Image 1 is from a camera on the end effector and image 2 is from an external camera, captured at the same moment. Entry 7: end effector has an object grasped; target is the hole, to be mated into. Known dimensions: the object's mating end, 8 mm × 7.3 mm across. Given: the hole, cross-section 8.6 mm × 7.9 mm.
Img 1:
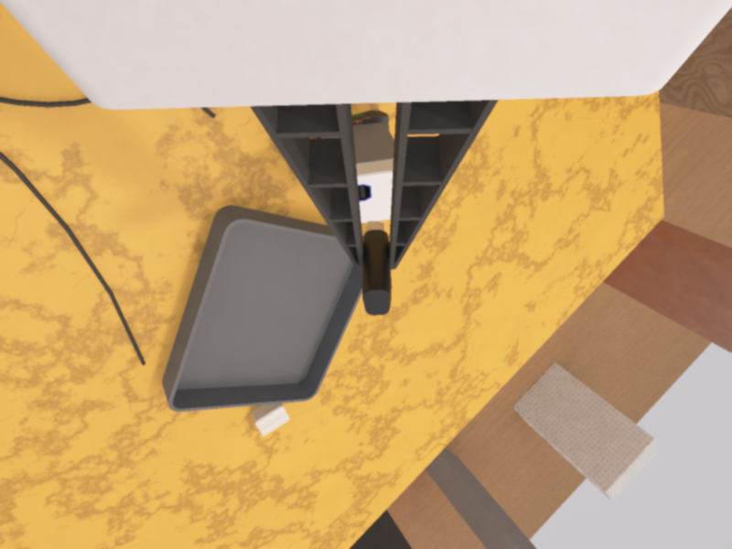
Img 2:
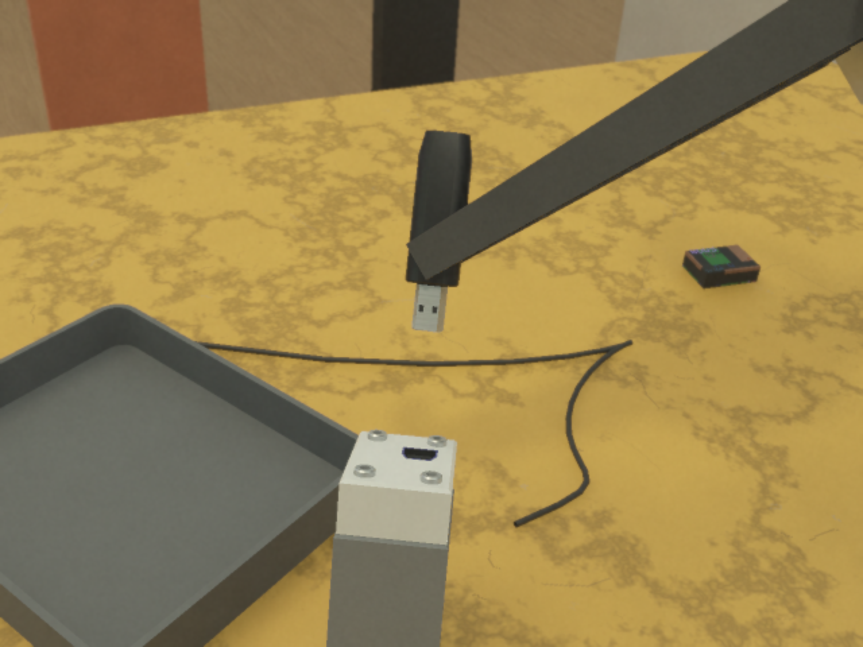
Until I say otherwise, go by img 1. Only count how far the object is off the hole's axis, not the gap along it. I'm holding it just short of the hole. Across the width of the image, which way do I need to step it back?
To the left.
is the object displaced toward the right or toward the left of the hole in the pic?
toward the right
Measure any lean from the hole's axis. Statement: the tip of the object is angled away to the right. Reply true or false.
true
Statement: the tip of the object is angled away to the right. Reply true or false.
true
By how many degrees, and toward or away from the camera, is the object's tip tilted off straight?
3 degrees, away from the camera.
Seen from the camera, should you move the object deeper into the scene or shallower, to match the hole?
Shallower
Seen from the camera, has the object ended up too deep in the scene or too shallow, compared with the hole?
Too deep
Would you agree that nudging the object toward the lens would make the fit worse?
No
